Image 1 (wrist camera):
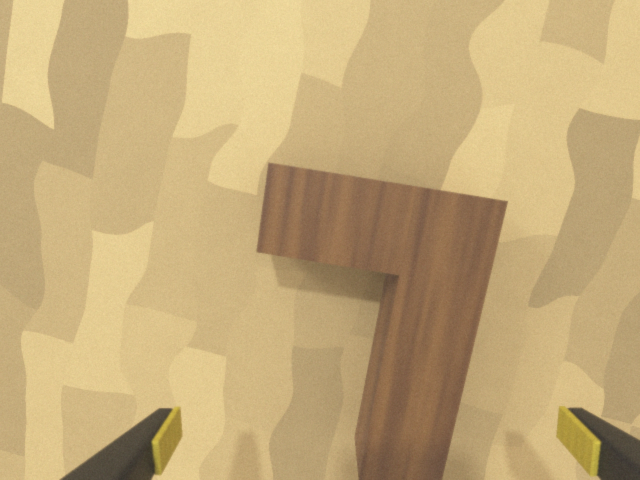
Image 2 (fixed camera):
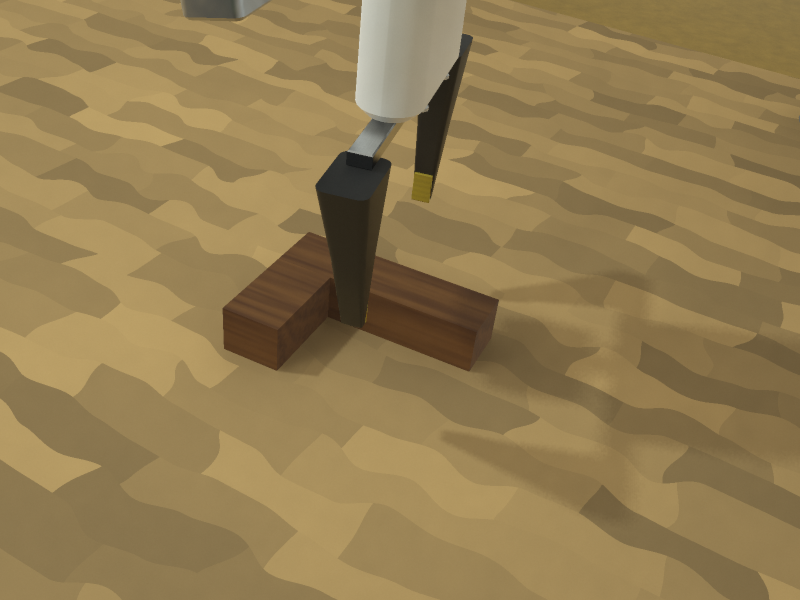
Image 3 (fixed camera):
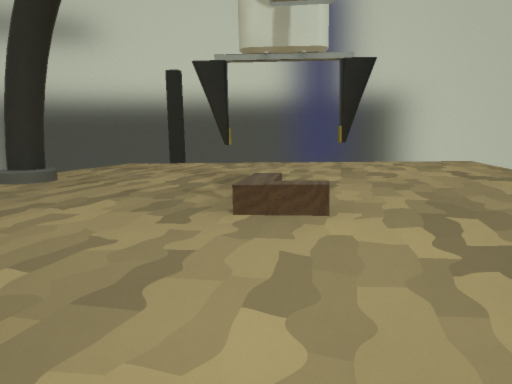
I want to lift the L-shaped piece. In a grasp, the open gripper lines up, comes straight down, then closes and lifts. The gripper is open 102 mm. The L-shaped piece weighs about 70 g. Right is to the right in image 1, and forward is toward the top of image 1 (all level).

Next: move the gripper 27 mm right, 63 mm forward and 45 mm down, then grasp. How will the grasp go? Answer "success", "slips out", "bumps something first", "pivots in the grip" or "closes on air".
bumps something first
